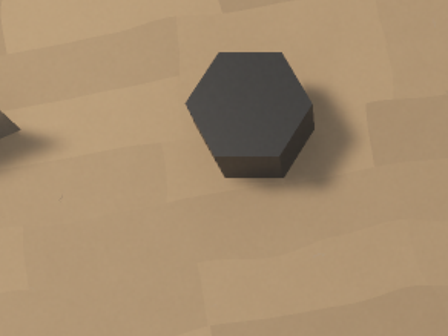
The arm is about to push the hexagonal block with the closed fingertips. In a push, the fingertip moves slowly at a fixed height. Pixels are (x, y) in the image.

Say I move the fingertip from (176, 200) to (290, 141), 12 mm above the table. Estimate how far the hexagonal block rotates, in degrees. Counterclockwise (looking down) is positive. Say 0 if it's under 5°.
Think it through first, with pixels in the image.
In the image, it goes mostly right.
The center of mass is at (252, 116).
The push's line passes below the center of mass.
Pushing right, below the center of mass, turns it counterclockwise.
Answer: 53
